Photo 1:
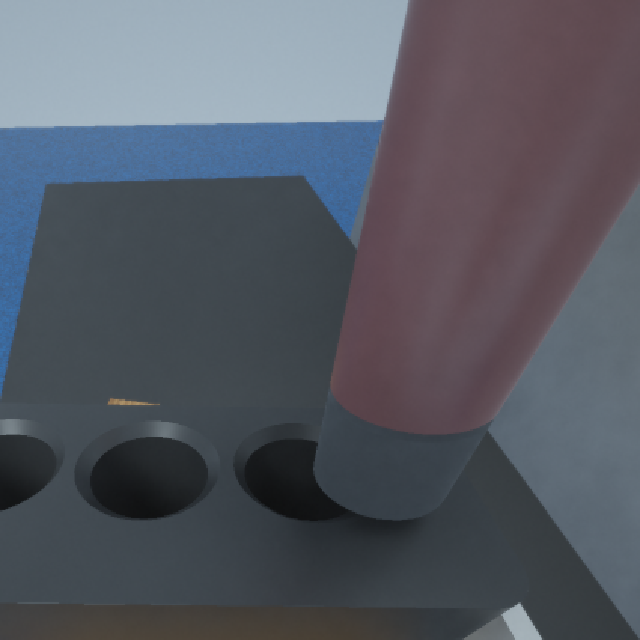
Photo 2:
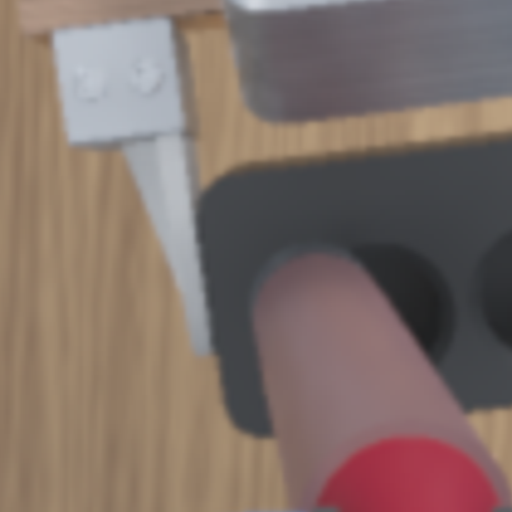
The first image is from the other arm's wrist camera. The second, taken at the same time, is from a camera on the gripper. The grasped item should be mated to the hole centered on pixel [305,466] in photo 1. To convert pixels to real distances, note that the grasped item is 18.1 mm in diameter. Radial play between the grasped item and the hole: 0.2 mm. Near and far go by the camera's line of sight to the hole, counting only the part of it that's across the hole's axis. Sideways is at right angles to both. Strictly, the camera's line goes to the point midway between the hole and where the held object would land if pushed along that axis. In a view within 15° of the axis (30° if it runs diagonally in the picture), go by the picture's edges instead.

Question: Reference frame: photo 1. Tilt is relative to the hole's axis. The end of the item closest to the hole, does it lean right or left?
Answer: It leans right.
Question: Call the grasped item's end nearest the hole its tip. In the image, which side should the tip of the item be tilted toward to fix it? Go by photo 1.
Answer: Left
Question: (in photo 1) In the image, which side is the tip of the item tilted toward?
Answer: Right
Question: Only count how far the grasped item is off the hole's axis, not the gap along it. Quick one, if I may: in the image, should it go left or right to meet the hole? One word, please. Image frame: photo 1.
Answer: left
